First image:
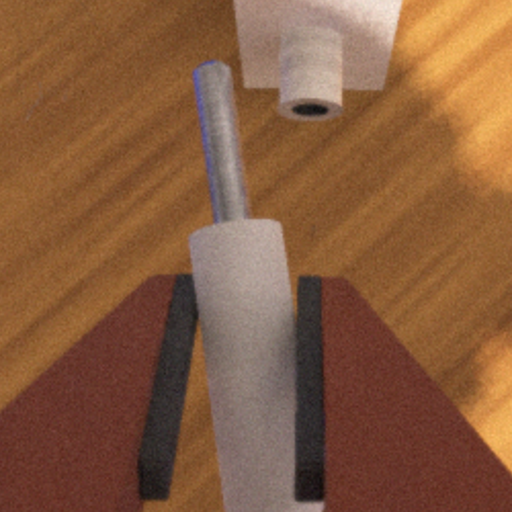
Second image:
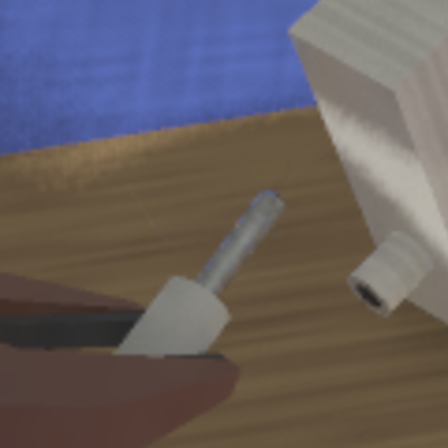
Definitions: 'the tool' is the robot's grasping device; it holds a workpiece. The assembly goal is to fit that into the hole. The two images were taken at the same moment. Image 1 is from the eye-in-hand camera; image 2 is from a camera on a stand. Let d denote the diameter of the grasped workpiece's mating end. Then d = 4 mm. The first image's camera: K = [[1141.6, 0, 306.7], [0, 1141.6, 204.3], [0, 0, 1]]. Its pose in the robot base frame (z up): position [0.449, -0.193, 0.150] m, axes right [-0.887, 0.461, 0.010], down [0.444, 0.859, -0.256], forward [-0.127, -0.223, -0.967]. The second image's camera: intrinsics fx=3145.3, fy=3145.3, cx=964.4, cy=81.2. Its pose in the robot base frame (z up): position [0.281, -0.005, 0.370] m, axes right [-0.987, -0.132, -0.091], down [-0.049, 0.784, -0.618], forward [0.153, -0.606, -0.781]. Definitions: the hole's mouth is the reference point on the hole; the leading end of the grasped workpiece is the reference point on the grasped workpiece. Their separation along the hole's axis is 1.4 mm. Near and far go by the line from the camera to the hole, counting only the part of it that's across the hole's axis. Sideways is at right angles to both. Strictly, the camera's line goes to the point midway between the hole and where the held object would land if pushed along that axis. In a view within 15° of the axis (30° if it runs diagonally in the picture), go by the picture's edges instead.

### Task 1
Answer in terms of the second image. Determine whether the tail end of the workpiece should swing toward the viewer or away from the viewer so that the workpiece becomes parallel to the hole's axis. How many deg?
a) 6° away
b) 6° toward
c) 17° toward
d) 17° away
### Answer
a
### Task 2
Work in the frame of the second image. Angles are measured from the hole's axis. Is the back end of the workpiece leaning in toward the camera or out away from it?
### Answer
toward
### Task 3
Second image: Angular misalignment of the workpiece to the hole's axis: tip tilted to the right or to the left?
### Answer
Left
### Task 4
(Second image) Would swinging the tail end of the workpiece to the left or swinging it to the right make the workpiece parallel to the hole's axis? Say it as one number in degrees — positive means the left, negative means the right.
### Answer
8
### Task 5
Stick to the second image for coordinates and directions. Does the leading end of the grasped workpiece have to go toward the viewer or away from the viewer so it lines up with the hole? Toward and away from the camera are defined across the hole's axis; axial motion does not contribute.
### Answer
Away
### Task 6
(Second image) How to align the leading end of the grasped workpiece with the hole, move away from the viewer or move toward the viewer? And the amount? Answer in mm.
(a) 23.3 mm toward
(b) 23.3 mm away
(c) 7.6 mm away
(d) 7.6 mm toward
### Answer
c
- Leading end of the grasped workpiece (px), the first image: (210, 66)
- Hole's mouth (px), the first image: (310, 109)
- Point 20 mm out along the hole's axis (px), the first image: (308, 274)
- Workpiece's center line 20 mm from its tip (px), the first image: (237, 251)
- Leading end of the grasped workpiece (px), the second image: (275, 197)
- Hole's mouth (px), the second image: (368, 296)
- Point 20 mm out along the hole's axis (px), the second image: (269, 400)
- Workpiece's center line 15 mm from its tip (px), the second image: (212, 282)
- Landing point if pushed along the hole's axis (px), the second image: (281, 190)
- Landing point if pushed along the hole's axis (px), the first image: (211, 54)
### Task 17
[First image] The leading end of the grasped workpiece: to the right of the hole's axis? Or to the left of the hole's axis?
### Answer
Left
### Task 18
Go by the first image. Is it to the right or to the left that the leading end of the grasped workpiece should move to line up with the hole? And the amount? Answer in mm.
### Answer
11.2 mm right
